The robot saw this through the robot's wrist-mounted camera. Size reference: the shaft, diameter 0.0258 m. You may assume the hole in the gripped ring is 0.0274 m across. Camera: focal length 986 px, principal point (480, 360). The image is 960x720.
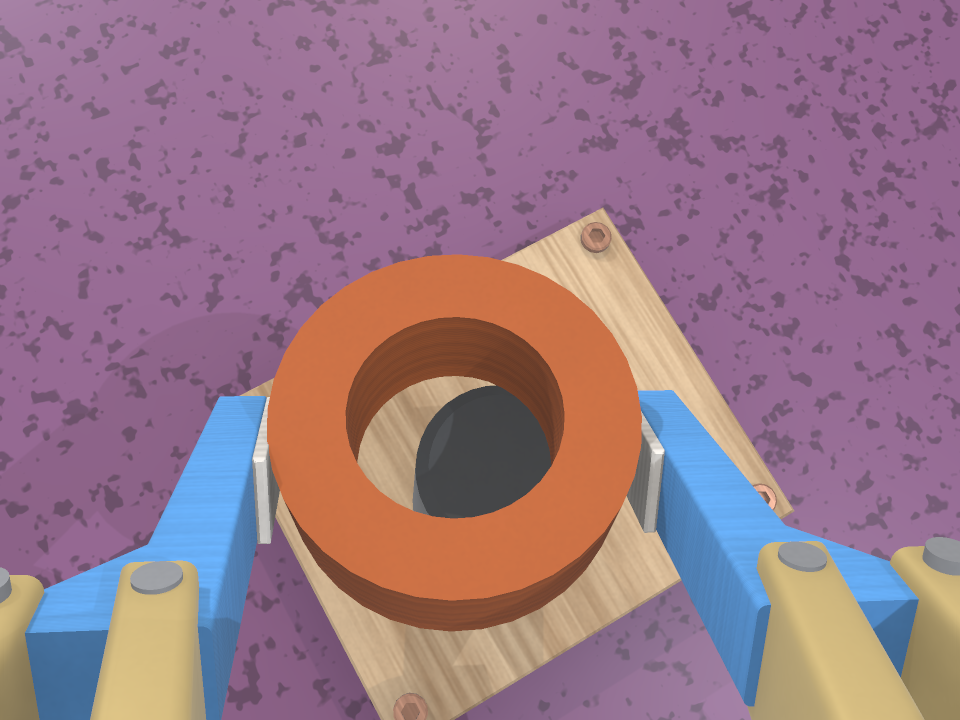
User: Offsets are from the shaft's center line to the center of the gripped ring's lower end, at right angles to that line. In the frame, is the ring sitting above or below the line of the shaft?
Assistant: Below

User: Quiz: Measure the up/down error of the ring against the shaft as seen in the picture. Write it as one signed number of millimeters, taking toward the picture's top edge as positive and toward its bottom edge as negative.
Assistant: -0.6 mm

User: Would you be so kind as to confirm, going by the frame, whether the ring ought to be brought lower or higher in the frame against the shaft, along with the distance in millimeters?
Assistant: Higher, 0.6 mm

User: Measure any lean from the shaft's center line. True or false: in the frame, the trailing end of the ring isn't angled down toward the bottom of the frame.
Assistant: True

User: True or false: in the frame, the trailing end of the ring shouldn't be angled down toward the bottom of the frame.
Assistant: False

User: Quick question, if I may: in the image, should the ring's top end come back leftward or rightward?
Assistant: It should come back 2.6° rightward.

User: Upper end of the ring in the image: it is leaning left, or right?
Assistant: left

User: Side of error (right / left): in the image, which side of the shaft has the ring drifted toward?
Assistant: Left

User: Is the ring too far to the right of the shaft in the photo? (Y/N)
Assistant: N
